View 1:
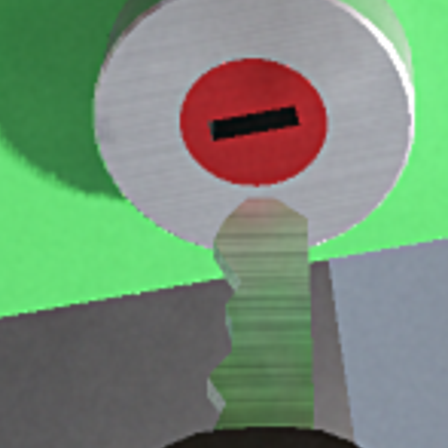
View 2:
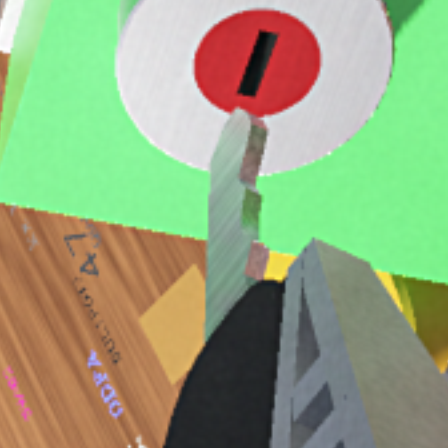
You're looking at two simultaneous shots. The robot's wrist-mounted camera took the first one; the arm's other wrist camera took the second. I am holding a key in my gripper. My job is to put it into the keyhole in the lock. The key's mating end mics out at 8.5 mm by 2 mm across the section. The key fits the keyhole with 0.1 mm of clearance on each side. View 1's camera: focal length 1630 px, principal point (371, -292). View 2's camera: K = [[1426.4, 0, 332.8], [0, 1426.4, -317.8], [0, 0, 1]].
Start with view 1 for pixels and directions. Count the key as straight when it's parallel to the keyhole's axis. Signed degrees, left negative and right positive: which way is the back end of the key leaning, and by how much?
+3°

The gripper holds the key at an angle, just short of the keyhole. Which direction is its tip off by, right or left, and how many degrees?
Left, 3 degrees

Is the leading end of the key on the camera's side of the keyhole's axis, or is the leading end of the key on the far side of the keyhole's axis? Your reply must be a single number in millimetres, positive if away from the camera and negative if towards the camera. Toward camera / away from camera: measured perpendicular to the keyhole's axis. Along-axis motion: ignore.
2.3

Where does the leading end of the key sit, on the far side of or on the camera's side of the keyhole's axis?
Far side

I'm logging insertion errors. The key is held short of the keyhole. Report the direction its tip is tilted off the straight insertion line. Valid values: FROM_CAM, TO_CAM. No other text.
TO_CAM

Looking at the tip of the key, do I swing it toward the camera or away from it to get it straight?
Away

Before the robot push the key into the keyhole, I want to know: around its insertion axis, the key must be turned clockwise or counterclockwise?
Counterclockwise
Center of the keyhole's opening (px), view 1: (253, 123)
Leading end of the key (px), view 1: (260, 206)
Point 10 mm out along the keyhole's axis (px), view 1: (246, 185)
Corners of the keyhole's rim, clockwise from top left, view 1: (207, 121), (295, 105), (300, 125), (212, 141)
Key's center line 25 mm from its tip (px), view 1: (259, 416)
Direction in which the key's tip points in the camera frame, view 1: [-0.06, -0.37, 0.93]
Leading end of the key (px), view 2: (238, 119)
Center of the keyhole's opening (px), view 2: (257, 63)
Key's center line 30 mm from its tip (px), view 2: (238, 346)
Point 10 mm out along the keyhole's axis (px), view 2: (264, 120)
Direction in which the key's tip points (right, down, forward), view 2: [-0.06, -0.37, 0.93]
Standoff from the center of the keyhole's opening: 9.8 mm
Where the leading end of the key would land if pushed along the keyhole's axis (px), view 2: (233, 64)
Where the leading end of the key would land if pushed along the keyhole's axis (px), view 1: (266, 144)

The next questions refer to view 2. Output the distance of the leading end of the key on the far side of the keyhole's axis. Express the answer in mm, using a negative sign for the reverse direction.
-0.4
